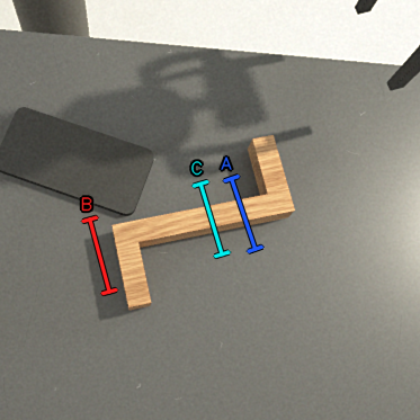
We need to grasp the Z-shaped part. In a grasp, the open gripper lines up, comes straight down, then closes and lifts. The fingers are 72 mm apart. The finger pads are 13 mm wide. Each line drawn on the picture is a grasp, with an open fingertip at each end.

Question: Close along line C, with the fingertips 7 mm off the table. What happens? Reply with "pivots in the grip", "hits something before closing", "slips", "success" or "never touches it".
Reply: success
